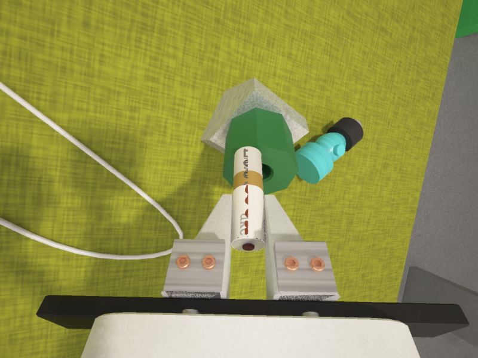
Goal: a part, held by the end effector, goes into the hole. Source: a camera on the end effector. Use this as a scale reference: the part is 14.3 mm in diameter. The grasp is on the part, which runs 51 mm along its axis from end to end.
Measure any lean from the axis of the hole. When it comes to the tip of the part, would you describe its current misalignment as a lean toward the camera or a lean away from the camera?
Toward

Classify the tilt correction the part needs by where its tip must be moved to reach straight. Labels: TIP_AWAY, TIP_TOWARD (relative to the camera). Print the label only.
TIP_AWAY

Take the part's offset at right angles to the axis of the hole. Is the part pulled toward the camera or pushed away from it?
pulled

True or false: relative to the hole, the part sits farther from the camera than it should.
False

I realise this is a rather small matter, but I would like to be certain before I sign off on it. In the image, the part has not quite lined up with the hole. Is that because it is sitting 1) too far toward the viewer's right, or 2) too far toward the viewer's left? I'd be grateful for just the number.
2

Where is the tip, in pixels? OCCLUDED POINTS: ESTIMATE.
(248, 155)

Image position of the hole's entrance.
(258, 174)

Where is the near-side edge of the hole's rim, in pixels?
(258, 165)

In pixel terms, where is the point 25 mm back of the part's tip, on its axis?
(248, 194)

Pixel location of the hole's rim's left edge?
(245, 174)

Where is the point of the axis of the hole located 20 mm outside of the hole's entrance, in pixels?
(259, 202)

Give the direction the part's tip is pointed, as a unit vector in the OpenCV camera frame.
[0.02, -0.79, 0.62]

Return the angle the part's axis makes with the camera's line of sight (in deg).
46

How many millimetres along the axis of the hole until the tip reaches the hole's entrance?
1.3 mm

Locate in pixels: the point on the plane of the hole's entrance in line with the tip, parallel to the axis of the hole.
(248, 154)

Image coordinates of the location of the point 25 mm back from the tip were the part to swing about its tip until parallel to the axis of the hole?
(248, 193)
